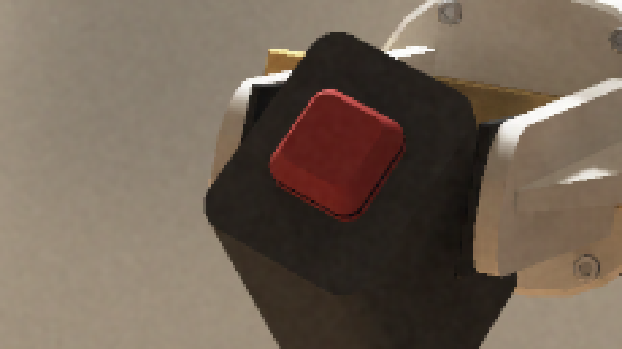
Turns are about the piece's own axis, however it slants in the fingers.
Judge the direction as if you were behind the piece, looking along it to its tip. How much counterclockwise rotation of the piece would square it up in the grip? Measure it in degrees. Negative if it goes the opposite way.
-19
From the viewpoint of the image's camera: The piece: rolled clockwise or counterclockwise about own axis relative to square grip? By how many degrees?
clockwise, 19 degrees
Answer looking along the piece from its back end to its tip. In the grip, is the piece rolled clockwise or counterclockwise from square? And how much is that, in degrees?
counterclockwise, 19 degrees
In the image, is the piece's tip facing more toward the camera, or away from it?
toward
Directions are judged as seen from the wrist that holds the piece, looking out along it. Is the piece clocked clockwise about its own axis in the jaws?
no
